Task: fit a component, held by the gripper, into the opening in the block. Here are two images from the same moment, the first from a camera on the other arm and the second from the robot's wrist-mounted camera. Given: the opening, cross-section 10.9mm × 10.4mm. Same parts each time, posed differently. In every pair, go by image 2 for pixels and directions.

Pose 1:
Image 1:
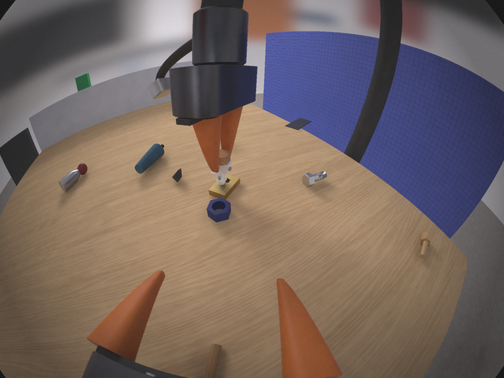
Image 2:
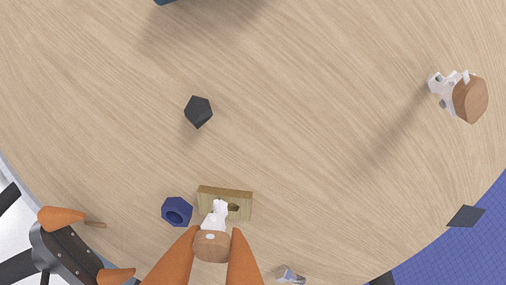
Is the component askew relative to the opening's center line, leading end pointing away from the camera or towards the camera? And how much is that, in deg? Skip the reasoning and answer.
Away, 1 deg
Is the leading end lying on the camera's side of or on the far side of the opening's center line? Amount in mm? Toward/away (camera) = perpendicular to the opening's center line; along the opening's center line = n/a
Camera's side, 0.9 mm
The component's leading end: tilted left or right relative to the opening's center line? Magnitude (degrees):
Left, 4 deg
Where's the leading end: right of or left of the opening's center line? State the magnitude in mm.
Left, 9.1 mm
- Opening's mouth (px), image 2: (232, 207)
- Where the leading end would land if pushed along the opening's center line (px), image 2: (221, 203)
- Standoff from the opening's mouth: 0.5 mm

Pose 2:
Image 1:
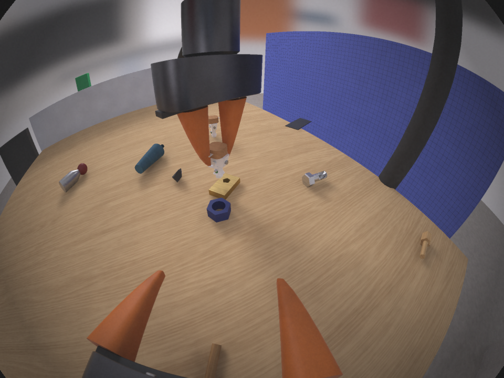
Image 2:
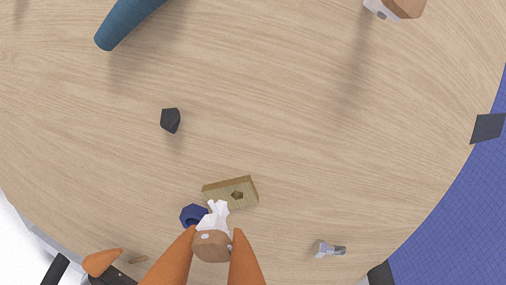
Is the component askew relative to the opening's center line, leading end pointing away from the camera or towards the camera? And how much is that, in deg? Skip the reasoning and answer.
0 deg
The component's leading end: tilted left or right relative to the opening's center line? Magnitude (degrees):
0 deg
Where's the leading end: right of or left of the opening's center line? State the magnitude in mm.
Left, 11.0 mm
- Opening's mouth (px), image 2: (237, 195)
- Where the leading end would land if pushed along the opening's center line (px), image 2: (223, 193)
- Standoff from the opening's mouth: 12.1 mm

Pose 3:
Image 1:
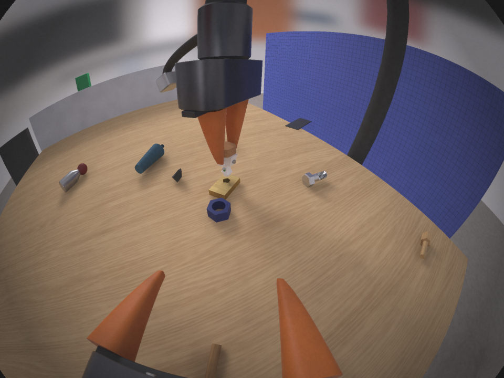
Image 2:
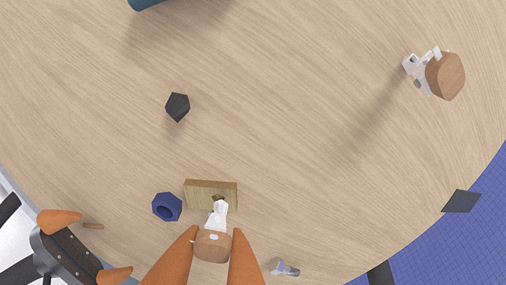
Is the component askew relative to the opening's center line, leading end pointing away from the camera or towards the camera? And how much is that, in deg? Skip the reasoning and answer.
Away, 1 deg
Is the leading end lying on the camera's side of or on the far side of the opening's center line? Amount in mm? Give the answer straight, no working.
Camera's side, 2.2 mm
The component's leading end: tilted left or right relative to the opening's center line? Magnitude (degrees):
Left, 2 deg
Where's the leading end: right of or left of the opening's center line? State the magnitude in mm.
Right, 3.5 mm
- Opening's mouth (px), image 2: (218, 198)
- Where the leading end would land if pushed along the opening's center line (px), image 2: (222, 198)
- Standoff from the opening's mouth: 6.6 mm

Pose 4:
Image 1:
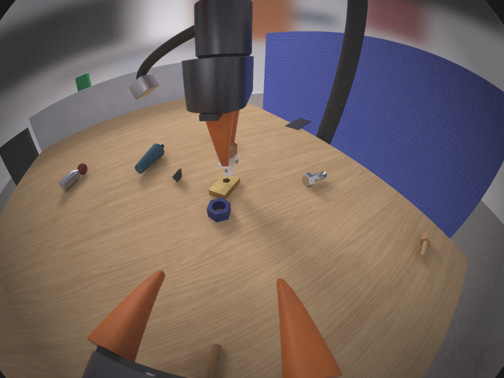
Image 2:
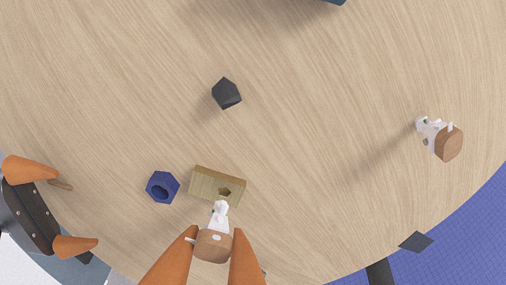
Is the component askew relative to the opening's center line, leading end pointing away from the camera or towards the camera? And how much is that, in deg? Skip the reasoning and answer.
0 deg
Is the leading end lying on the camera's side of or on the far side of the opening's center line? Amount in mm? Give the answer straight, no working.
Far side, 3.9 mm
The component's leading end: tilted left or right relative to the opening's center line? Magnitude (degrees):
0 deg
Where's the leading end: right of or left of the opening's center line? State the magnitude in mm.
Left, 0.5 mm
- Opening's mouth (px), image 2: (224, 192)
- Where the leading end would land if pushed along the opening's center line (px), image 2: (223, 195)
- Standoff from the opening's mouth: 9.9 mm

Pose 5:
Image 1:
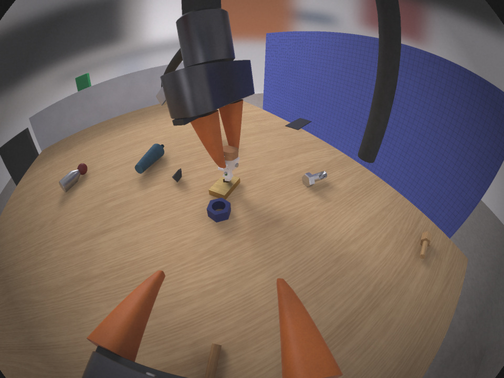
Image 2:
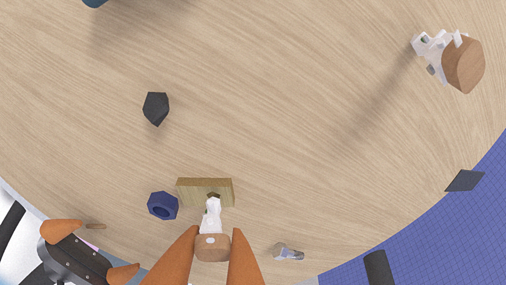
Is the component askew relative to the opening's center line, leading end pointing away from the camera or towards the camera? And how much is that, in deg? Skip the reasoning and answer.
Away, 2 deg
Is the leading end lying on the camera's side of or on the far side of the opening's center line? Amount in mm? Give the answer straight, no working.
Far side, 2.3 mm
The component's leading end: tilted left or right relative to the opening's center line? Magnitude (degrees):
Left, 7 deg
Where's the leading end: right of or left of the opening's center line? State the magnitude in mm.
Right, 0.6 mm
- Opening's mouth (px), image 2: (213, 196)
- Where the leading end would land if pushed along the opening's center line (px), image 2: (214, 198)
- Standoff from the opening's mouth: 2.4 mm
